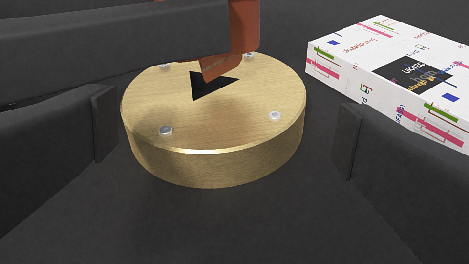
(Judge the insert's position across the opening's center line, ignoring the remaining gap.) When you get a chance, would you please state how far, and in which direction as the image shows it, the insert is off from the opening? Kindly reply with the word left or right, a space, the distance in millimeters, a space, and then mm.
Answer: right 4.0 mm
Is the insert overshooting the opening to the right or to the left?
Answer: right
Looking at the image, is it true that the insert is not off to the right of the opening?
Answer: No
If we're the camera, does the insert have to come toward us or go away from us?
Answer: away from us
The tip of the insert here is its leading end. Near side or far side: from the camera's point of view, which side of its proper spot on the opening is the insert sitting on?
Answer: Near side
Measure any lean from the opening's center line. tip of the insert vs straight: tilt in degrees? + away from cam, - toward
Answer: +3.4°
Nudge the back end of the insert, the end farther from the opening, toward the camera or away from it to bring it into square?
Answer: Away from it
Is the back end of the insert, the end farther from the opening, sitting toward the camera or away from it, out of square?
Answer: Toward the camera
